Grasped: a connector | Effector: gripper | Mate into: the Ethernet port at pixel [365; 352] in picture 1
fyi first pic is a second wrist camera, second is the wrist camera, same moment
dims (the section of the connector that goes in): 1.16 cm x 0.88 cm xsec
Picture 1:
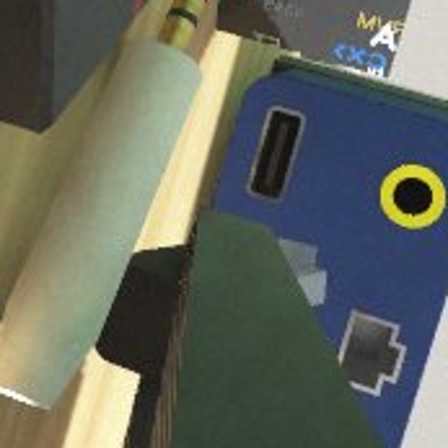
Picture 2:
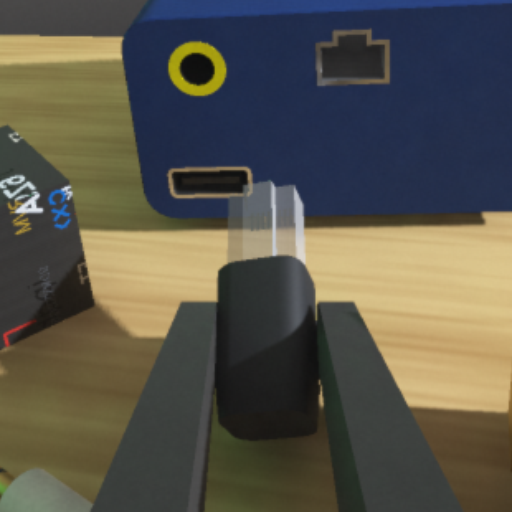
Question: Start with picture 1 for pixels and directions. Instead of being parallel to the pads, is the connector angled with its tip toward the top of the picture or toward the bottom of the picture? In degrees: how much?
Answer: 0°
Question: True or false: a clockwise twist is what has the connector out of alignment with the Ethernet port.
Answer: False
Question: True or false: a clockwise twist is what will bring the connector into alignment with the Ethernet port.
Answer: True
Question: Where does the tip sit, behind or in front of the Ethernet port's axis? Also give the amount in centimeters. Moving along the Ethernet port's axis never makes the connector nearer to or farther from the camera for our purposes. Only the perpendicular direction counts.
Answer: in front, 1.71 cm
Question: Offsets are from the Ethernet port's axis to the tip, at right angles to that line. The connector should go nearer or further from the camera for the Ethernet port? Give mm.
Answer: Further, 17.1 mm.
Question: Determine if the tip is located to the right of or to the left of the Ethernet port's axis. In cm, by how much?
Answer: left, 1.39 cm
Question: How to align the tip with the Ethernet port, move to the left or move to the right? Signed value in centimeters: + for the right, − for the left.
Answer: 1.39
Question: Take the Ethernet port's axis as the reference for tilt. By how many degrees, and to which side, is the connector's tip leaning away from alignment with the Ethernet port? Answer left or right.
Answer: 26 degrees, right
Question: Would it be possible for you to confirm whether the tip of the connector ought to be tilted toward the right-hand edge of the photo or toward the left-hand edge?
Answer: It ought to be tilted toward the left-hand edge.
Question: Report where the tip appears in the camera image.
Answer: x=296, y=278
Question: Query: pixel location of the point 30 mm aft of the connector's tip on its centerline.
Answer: x=175, y=307
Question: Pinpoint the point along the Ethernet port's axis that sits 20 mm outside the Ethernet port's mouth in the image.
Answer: x=361, y=394
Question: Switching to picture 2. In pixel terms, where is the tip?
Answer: x=266, y=199
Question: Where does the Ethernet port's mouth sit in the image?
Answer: x=352, y=62
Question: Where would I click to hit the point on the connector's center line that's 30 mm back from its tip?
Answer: x=267, y=366
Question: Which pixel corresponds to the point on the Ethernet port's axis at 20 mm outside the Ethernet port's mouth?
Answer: x=356, y=106
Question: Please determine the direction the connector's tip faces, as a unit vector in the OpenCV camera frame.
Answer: [0.00, -0.79, 0.61]
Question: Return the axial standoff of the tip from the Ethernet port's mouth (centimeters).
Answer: 2.46 cm
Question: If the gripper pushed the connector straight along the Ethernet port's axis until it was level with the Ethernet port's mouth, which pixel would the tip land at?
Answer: x=274, y=135
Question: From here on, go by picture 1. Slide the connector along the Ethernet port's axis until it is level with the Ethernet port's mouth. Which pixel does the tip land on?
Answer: x=310, y=244
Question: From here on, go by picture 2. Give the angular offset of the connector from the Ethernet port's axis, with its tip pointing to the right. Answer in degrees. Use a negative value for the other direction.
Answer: -4
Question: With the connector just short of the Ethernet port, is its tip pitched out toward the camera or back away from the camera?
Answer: Out toward the camera
